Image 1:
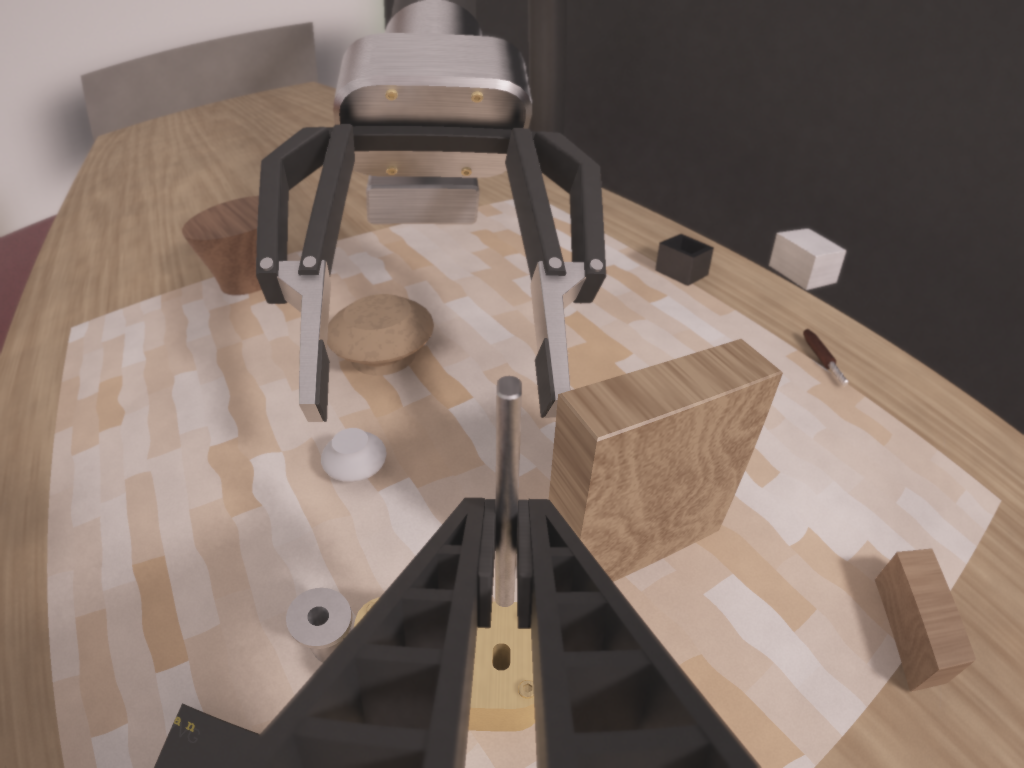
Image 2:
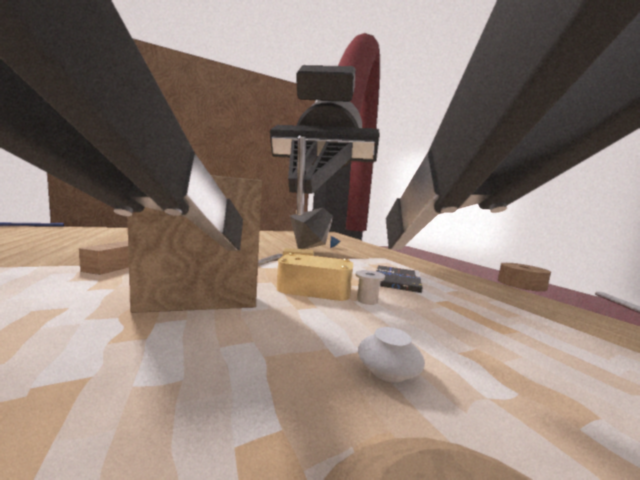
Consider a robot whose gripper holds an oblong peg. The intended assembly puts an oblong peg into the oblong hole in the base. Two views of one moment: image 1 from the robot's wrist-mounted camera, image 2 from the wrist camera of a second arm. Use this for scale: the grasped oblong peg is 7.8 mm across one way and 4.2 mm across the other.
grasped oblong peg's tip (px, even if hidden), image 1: x=504, y=594
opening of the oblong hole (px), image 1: x=501, y=656
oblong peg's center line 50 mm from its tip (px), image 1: x=508, y=402
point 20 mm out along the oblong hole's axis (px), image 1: x=501, y=624
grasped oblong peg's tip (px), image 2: x=300, y=213
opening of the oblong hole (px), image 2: x=298, y=258
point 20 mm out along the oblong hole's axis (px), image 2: x=299, y=232
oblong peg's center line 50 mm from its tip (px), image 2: x=301, y=142
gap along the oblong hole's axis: 34.1 mm
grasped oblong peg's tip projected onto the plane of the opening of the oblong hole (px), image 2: x=297, y=258
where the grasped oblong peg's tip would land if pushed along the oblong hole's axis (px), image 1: x=504, y=655
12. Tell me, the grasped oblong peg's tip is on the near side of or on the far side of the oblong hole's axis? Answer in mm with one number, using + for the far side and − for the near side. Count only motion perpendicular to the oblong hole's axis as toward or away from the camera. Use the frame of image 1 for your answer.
+0.3
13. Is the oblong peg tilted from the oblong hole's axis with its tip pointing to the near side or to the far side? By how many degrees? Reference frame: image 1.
near side, 10°
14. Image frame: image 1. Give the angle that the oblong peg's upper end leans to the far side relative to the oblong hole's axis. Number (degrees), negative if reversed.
+10
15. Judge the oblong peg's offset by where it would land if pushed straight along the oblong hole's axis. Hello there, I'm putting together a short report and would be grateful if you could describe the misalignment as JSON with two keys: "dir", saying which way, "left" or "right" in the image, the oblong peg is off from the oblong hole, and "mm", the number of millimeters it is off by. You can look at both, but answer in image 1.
{"dir": "right", "mm": 0.7}
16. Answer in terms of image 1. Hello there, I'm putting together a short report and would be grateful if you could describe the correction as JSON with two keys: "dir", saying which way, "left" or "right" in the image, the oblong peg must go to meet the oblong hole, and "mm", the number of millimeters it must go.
{"dir": "left", "mm": 0.7}
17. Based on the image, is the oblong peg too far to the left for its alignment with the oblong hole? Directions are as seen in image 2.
Yes
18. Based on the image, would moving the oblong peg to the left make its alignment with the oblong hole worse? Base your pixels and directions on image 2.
Yes
